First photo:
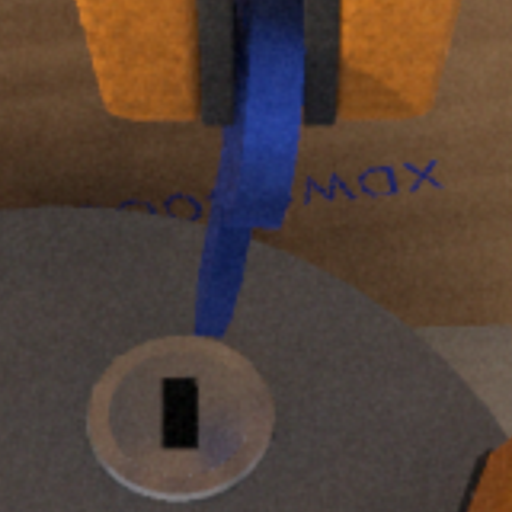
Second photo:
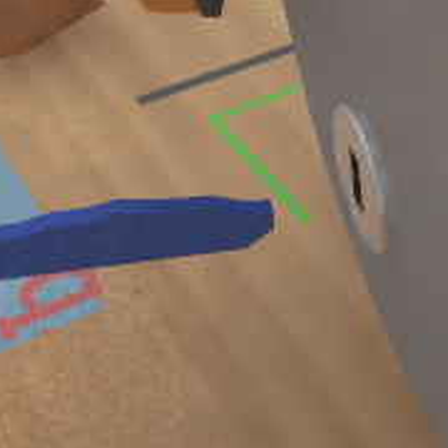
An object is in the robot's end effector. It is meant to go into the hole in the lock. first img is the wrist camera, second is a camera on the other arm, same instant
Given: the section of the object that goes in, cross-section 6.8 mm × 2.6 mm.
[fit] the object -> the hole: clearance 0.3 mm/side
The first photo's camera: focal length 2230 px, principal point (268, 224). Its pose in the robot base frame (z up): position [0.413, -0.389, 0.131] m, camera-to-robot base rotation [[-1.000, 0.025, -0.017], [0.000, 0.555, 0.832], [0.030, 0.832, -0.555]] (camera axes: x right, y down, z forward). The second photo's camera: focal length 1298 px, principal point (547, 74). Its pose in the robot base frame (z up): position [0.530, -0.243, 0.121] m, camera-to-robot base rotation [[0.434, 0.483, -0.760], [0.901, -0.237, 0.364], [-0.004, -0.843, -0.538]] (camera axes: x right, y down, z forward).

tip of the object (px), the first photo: (209, 325)
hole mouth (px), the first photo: (180, 413)
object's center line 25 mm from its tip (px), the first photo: (237, 192)
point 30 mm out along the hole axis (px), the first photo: (167, 228)
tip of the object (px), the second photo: (272, 213)
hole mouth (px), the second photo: (356, 180)
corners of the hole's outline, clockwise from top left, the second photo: (349, 144), (358, 160), (364, 215), (354, 198)
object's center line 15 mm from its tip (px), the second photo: (129, 230)
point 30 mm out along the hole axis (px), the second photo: (73, 259)
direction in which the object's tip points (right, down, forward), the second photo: [0.94, -0.08, 0.34]
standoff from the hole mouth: 9.1 mm
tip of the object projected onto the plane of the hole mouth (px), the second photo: (351, 191)
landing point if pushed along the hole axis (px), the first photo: (211, 377)
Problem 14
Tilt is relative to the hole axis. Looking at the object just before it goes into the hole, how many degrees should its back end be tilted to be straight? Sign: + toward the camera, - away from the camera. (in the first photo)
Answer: -7°
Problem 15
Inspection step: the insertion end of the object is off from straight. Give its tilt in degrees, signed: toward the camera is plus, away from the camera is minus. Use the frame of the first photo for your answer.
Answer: -7°
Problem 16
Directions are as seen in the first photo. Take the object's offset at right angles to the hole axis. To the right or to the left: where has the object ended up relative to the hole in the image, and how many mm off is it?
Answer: To the right, 3.0 mm
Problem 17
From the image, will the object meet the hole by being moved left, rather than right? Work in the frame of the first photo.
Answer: Yes
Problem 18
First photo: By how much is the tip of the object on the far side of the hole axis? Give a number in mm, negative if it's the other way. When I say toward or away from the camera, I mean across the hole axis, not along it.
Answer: 3.5
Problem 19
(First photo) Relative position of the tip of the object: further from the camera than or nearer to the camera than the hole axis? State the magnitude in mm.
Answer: 3.5 mm further
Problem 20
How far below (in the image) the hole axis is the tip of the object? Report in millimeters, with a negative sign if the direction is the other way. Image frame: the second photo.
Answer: 1.1
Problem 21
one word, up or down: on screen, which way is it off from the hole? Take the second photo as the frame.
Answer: down
